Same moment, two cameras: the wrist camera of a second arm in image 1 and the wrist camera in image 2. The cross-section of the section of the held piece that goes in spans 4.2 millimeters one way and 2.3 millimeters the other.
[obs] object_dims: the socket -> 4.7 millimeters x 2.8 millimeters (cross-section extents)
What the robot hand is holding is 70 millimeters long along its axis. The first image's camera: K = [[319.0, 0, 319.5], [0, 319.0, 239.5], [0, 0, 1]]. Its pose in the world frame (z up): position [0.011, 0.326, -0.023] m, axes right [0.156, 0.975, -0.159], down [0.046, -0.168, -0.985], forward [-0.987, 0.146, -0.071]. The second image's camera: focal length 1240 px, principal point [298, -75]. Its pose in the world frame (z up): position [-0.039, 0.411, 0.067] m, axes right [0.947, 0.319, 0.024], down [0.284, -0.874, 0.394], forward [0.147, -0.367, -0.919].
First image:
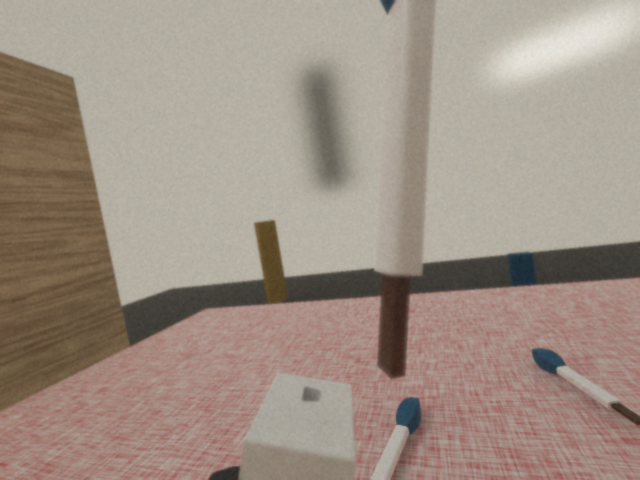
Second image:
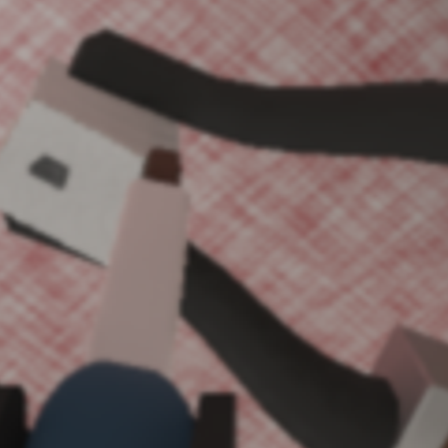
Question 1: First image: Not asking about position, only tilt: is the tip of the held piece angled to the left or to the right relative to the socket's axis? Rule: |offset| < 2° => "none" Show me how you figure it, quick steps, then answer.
Tip at [391, 371]
30 mm back along its center line: [404, 131]
If it were straight, that would be at [423, 130]
The difference has a component of 18.6 px to the left
At about 8.26 px/mm, that's 18.6 / 8.26 = 2.3 mm
Its rear end leans asin(2.3 / 30) = 4° that way, so its tip points to the right
Final answer: right

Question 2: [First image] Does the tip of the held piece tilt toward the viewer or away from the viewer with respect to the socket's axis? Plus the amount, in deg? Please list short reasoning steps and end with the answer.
If it were straight, the held piece would be seen about 69° from end-on
It's seen about 70° from end-on
Its rear end leans 70 - 69 = 1° away from the viewer, so its tip points toward the viewer
Final answer: toward, 1°

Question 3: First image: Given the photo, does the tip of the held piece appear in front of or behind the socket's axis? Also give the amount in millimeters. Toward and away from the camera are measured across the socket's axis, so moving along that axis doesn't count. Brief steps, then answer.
The first image: tip at [391, 371], socket at [311, 394]
The second image: tip at [164, 158], socket at [50, 171]
Let g be the gap along the axis, d the offset away from the first image's camera, and s the offset to the right in the first image
s ≈ 10.4 mm
In the first image it looks 3.8 mm out along the axis: 0.9 g + 0.44 d - 0.05 s = 3.8
In the second image it looks 10.9 mm across the axis (right is positive): -0.96 d + 0.29 s = 10.9
Solving: g = 8.8 mm, d = -8.2 mm
Final answer: in front, 8.2 mm

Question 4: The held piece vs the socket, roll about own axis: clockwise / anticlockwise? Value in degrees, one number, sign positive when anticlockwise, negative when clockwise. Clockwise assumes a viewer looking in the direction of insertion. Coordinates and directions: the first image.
17

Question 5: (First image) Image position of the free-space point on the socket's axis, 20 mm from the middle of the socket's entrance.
[328, 266]

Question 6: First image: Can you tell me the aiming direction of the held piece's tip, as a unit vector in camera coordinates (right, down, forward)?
[-0.06, 1.00, -0.02]

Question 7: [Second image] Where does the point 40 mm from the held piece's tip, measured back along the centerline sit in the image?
[129, 353]

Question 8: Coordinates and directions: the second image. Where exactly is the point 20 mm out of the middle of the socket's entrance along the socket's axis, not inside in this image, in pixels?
[30, 237]

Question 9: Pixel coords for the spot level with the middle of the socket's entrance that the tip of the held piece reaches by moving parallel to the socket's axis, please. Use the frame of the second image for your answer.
[165, 134]

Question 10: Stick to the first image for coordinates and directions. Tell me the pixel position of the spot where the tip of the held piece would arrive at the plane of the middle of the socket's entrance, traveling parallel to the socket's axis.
[382, 442]

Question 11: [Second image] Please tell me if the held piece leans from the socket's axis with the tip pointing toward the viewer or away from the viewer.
toward

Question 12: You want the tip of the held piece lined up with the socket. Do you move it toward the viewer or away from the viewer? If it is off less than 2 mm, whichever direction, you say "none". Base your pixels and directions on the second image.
away

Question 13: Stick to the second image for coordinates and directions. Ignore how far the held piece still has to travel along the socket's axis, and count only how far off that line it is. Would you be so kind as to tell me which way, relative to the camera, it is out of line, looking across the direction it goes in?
Toward the camera
